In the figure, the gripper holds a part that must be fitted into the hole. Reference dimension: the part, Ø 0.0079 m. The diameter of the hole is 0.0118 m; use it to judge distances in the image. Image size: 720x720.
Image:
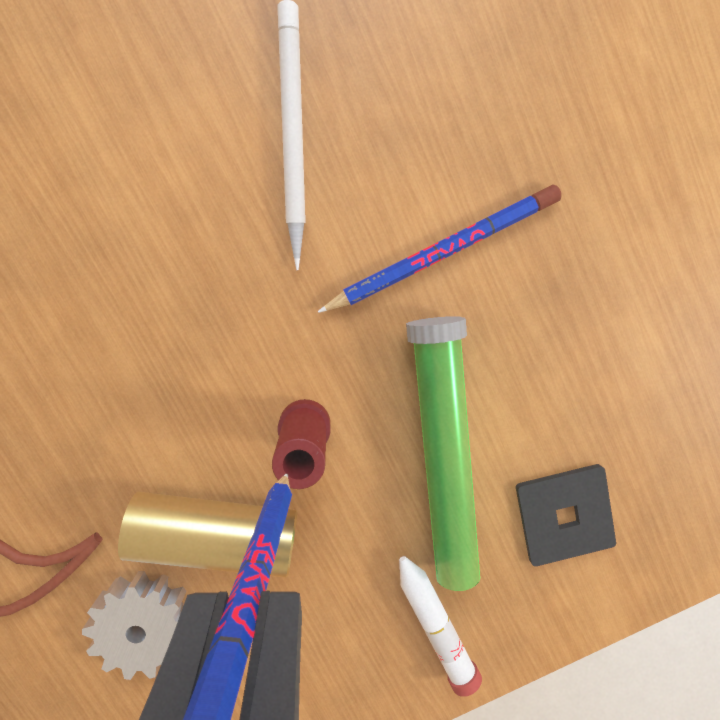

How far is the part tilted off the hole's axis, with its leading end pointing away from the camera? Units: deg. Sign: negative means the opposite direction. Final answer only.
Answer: -2

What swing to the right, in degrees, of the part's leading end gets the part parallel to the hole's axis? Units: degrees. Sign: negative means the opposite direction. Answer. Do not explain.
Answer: -3
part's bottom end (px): x=286, y=474
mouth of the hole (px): x=298, y=464
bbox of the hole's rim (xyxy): [282, 449, 314, 479]
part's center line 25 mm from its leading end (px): x=275, y=508
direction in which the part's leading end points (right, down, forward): [-0.01, -0.20, 0.98]

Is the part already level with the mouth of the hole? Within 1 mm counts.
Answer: no
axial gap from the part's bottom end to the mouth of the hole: 9.6 mm
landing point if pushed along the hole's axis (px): x=288, y=464
